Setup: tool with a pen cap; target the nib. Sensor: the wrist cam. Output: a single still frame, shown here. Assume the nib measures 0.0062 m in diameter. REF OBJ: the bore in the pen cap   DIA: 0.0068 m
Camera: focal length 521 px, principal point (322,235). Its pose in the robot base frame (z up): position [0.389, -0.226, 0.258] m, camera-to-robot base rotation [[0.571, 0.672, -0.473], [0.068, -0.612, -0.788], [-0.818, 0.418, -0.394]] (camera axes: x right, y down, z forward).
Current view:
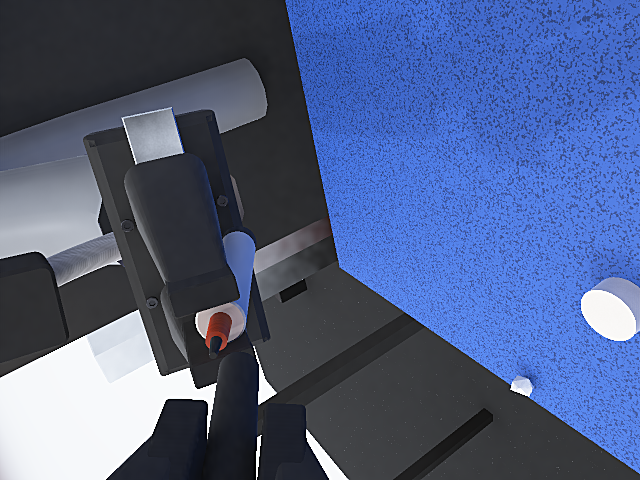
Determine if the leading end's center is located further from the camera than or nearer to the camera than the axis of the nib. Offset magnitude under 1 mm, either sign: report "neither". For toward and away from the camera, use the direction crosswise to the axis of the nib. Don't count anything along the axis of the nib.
Nearer
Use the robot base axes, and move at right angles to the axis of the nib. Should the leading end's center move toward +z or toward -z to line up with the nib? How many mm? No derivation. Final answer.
+z, 6 mm
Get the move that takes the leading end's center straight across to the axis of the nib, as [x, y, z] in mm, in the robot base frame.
[-3.5, -0.1, 5.8]
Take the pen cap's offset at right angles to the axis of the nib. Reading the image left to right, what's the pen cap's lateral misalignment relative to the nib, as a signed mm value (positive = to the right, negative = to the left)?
+7 mm
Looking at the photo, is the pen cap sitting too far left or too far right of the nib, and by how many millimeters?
Too far right, 7 mm
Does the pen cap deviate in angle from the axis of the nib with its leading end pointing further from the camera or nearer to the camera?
Nearer
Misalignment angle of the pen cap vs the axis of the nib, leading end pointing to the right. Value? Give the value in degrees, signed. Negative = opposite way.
-1
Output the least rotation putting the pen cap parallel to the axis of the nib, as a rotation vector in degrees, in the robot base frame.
[-1, -1, 2]
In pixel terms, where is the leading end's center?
(239,368)
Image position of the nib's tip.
(213,355)
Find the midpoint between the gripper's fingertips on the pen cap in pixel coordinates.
(234,441)
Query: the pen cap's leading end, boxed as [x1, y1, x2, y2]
[219, 351, 259, 385]
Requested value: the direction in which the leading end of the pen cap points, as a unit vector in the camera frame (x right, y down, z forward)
[-0.09, -0.32, 0.94]
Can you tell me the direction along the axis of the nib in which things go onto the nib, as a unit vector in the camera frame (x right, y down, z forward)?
[-0.08, -0.29, 0.95]
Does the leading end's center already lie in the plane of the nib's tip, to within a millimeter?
No
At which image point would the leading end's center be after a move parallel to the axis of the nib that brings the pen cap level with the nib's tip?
(241,354)
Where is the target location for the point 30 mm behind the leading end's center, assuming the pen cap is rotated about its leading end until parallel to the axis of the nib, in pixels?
(227,458)
